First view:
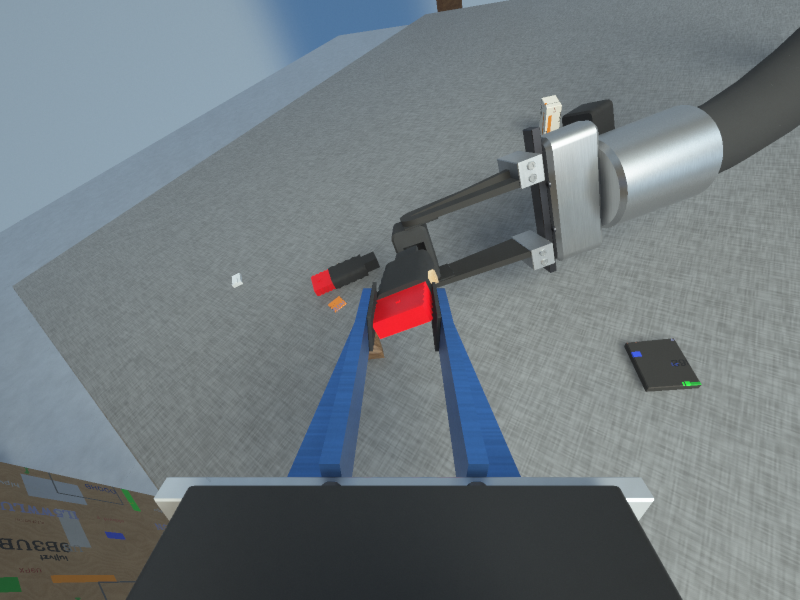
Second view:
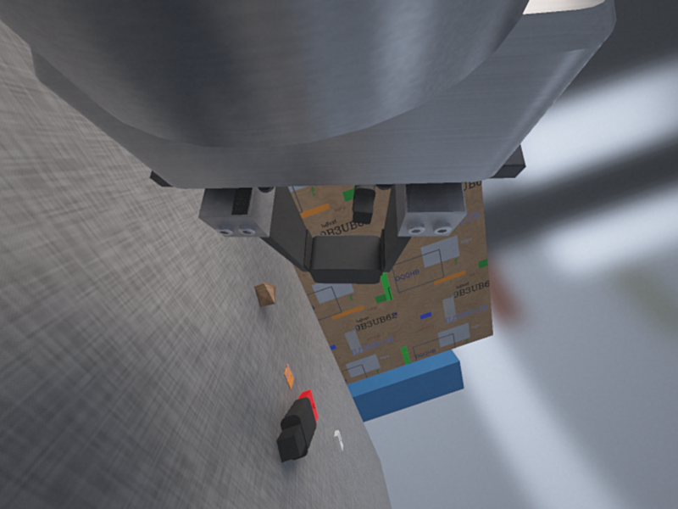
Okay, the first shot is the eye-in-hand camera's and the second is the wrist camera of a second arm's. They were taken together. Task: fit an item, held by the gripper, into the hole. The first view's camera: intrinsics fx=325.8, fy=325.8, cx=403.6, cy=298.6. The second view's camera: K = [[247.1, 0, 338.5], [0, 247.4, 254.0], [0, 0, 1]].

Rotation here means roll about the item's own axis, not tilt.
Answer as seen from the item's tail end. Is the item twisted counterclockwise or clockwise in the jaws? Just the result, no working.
counterclockwise
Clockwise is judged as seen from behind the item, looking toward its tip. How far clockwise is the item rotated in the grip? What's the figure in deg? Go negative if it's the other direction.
-25
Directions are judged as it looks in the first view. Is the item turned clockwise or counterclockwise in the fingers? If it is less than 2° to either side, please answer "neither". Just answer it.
counterclockwise
